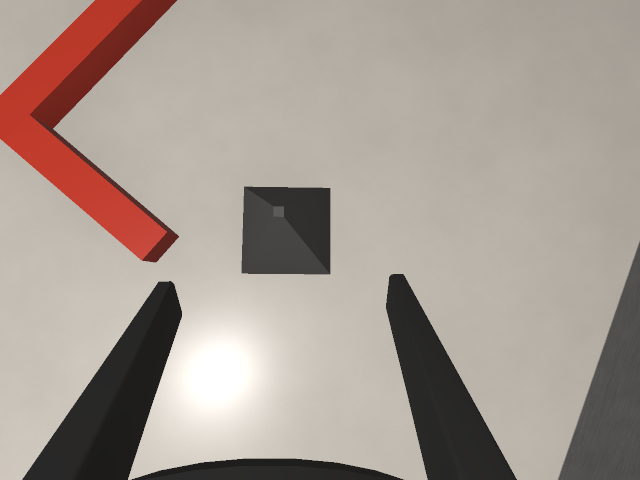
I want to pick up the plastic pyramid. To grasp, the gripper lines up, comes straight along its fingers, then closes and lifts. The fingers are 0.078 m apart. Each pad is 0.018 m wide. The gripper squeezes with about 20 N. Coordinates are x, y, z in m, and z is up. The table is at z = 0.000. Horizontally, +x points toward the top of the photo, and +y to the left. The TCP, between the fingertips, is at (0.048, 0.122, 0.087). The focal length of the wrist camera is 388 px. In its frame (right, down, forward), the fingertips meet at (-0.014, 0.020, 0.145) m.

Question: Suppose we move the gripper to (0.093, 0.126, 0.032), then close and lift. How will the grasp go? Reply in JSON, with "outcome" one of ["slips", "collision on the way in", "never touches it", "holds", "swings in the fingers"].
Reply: {"outcome": "holds"}

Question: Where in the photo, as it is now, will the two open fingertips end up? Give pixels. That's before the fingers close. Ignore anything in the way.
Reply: (208, 207) and (357, 203)
